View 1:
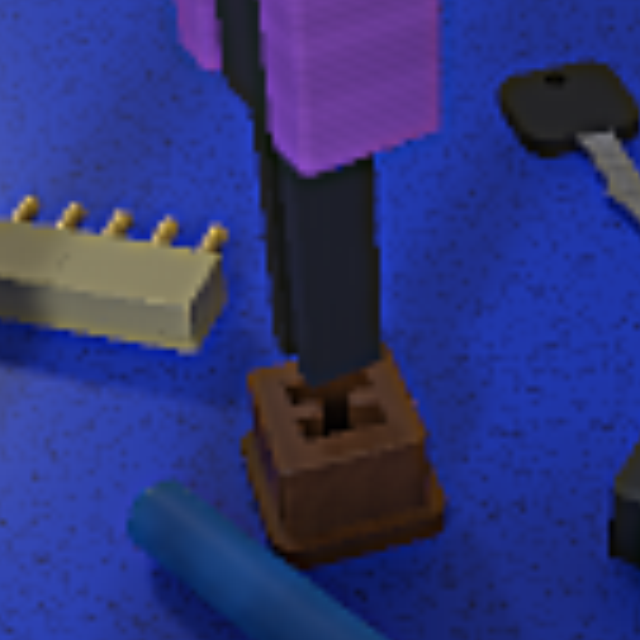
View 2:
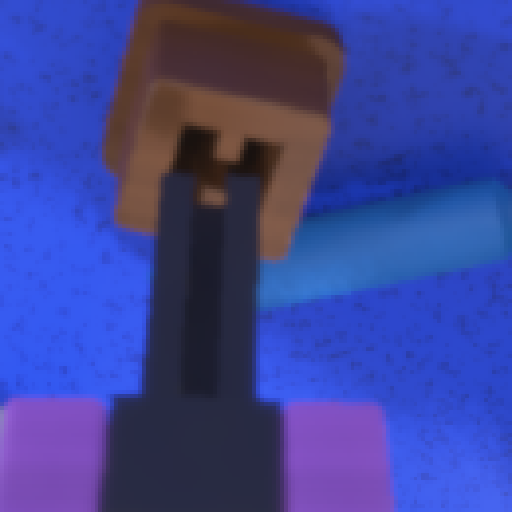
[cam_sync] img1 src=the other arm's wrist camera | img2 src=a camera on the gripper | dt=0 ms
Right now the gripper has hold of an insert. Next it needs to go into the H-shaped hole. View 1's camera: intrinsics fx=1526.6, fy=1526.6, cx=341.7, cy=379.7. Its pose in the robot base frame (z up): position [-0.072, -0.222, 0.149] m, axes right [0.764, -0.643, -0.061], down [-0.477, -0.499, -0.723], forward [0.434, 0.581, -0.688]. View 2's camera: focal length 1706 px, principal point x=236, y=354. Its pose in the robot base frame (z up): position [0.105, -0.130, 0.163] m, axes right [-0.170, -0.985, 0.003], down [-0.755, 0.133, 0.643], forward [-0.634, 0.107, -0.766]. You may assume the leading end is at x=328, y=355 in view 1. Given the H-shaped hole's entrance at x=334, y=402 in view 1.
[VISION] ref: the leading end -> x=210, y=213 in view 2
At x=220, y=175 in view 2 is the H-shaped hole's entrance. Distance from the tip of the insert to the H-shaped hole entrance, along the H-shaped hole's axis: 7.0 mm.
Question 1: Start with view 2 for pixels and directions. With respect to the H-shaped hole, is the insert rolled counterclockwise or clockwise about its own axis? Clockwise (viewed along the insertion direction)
Counterclockwise
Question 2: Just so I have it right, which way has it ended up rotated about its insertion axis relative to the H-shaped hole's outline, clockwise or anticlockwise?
Anticlockwise
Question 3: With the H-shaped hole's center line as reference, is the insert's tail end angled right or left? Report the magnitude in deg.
Left, 1.3 deg
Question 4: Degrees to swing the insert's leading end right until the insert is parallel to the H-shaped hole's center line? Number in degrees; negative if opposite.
-1.3
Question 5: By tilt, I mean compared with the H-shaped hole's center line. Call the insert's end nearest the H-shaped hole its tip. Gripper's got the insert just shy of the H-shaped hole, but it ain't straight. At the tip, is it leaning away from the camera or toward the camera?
Away
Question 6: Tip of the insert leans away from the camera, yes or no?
Yes
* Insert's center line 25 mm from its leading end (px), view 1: x=316, y=184
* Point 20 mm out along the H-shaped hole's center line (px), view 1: x=323, y=278
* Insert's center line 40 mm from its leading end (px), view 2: x=194, y=485
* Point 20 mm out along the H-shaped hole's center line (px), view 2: x=219, y=295
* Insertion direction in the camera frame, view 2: [0.00, -0.64, 0.77]
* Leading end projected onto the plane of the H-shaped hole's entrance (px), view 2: x=210, y=173
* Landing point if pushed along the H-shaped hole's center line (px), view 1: x=332, y=396
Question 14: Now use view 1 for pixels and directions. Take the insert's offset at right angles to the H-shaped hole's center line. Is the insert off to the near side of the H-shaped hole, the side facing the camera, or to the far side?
far
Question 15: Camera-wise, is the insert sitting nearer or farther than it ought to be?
farther
